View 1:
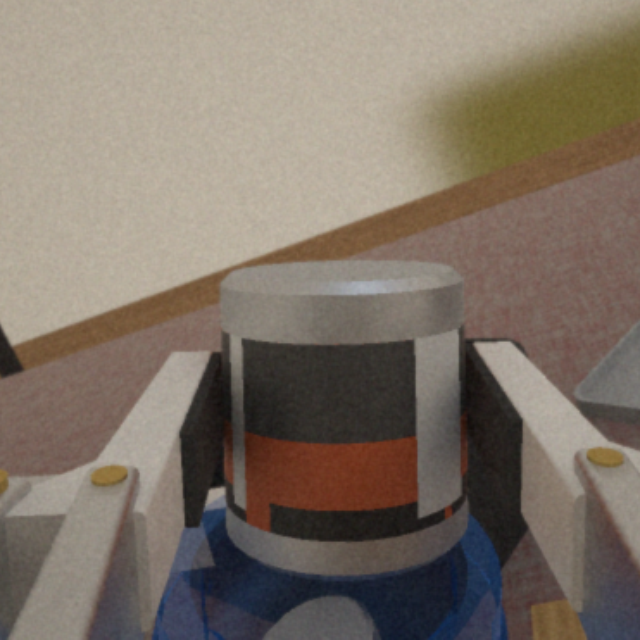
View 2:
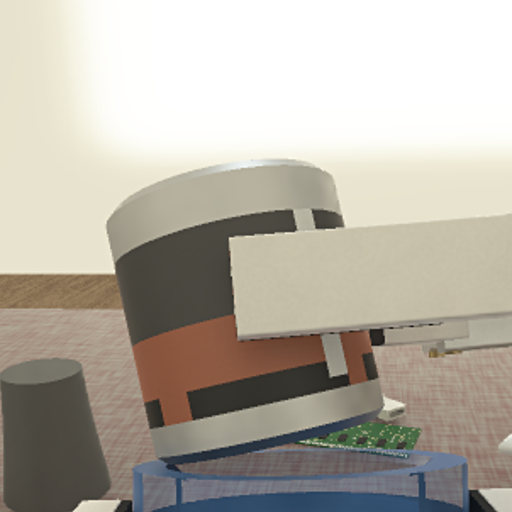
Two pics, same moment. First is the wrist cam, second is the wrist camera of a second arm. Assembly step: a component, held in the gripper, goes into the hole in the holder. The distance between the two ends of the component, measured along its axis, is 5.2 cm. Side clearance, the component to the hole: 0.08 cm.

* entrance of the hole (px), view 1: [329, 560]
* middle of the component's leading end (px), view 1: [347, 523]
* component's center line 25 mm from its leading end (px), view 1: [344, 401]
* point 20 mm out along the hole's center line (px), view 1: [326, 469]
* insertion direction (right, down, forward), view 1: [0.02, 0.98, 0.21]
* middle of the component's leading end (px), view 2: [272, 439]
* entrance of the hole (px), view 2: [299, 460]
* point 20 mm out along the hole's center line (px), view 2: [296, 363]
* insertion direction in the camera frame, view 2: [0.03, 1.00, -0.03]
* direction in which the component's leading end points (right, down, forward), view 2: [0.22, 0.98, -0.02]
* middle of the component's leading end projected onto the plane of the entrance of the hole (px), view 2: [273, 460]
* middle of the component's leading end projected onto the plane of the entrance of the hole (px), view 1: [347, 542]
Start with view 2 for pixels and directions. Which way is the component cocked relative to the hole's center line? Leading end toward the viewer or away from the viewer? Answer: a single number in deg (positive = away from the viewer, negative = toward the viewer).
1
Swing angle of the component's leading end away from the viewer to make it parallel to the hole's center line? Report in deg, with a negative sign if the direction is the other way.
-1
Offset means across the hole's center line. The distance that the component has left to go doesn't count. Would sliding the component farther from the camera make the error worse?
Yes
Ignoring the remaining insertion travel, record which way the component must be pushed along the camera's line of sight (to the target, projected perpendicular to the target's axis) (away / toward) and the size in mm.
Toward, 4 mm
